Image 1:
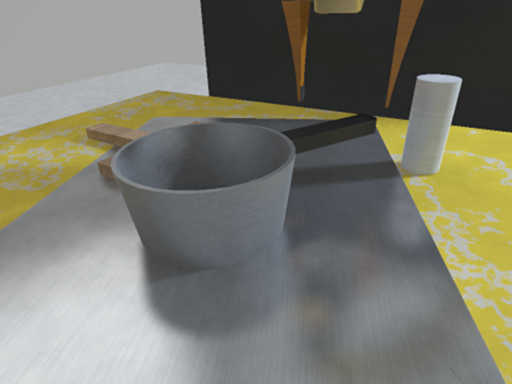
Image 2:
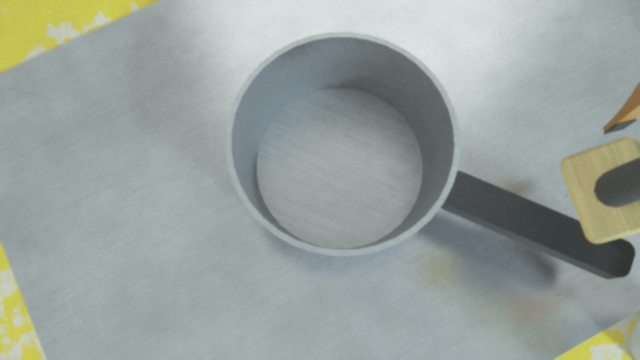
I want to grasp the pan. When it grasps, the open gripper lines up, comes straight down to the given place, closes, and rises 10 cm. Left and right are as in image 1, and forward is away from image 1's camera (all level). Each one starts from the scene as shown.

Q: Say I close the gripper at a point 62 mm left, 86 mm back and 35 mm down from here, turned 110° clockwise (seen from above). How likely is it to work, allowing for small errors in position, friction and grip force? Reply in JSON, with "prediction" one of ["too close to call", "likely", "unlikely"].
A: {"prediction": "unlikely"}

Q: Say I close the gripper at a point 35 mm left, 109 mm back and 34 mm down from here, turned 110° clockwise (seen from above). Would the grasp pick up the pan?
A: No.

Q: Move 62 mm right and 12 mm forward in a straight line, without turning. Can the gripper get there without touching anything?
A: No
